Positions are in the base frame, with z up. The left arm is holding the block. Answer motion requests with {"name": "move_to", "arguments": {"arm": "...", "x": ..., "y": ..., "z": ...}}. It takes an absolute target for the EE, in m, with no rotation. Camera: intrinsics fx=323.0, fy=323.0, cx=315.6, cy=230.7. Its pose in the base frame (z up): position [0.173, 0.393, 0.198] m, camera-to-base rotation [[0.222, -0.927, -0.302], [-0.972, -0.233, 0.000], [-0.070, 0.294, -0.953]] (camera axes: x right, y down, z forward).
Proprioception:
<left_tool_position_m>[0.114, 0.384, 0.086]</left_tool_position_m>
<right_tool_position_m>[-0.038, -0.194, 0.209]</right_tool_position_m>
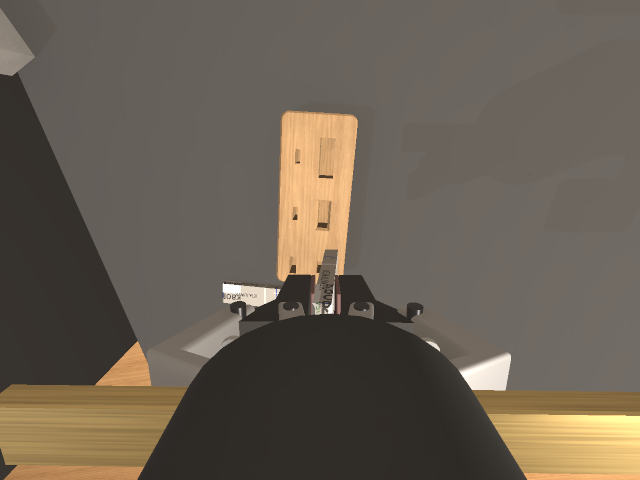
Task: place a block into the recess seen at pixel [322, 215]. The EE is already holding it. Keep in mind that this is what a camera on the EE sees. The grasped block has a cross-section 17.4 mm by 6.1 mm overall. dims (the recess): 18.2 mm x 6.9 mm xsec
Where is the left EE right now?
[0.114, 0.384, 0.086]
